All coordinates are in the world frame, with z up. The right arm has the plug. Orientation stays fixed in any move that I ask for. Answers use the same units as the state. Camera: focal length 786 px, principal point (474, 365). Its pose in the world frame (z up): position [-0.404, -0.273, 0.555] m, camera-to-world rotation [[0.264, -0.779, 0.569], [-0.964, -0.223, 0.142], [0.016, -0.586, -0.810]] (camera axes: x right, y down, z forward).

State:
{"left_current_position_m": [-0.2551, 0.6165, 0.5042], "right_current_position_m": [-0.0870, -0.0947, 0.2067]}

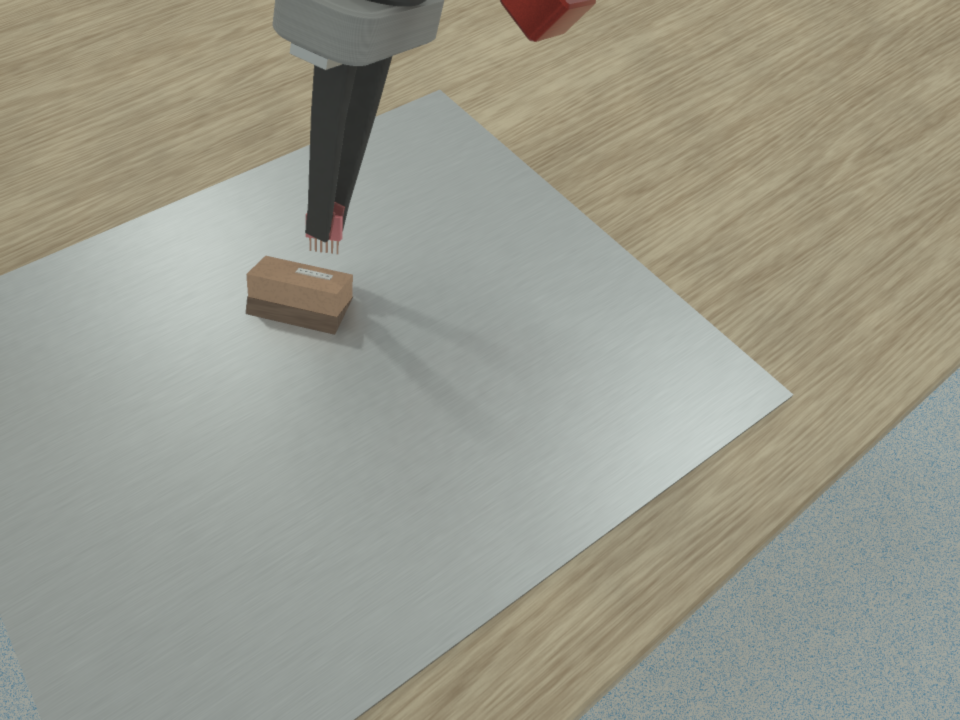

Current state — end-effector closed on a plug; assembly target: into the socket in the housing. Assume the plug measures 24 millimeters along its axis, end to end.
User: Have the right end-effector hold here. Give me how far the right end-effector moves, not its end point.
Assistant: [0.0000, 0.0000, 0.0000]
